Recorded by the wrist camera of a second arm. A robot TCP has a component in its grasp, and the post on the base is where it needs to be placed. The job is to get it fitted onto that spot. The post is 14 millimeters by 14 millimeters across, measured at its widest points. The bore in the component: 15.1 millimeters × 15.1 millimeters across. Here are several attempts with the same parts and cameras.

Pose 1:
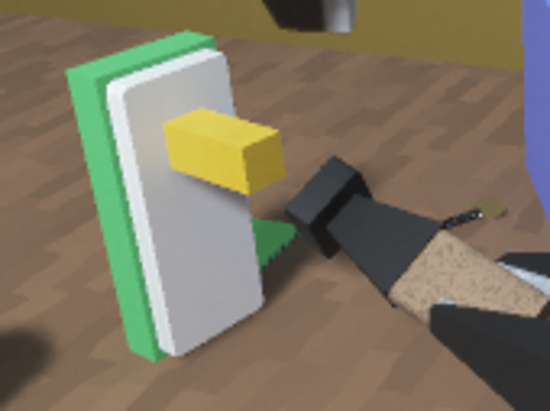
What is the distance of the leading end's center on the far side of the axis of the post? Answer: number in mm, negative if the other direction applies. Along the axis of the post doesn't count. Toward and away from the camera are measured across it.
-7.0

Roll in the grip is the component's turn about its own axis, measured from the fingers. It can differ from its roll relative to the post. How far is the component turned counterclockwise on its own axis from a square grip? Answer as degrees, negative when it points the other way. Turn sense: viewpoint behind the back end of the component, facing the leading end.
31

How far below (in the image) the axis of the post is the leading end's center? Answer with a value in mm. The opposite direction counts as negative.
4.8

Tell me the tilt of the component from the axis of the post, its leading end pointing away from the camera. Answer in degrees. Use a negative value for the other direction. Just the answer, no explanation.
-9

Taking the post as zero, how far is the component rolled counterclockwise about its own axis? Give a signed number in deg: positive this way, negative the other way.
31

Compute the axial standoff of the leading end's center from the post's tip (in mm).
29.3

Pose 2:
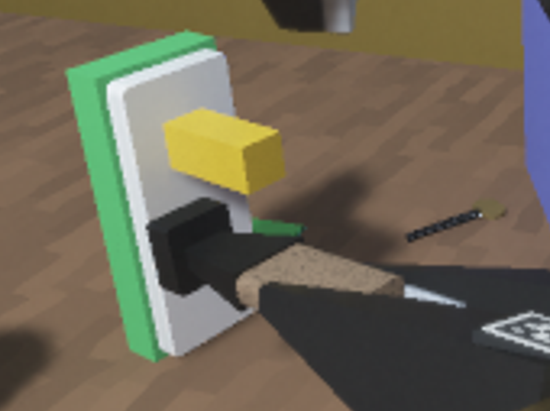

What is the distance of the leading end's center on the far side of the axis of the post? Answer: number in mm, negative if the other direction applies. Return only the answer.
-17.7

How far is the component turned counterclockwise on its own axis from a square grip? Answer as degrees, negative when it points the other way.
17

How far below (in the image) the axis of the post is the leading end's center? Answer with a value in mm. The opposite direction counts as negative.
27.1

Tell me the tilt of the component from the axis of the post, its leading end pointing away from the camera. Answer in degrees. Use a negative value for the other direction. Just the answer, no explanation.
2

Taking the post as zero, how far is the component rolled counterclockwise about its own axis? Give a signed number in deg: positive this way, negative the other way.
0

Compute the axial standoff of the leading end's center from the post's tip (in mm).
0.7

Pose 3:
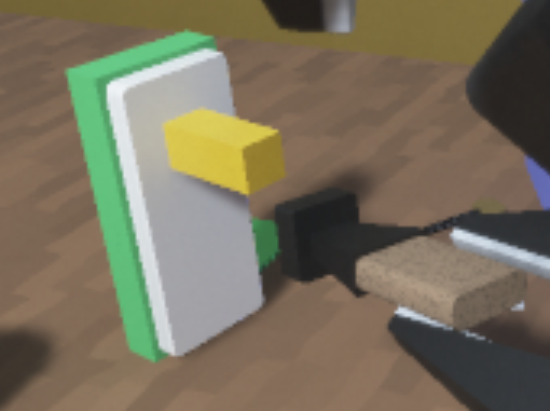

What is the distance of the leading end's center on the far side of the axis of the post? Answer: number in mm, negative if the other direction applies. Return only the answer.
-7.2

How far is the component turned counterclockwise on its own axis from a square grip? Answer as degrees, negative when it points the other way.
-32

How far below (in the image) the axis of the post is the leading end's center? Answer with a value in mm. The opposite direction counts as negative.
13.1

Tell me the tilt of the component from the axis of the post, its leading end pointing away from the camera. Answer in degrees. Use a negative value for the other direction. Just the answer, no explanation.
11

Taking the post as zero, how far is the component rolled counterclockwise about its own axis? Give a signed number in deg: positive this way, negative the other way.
-5

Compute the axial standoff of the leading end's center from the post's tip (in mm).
29.9
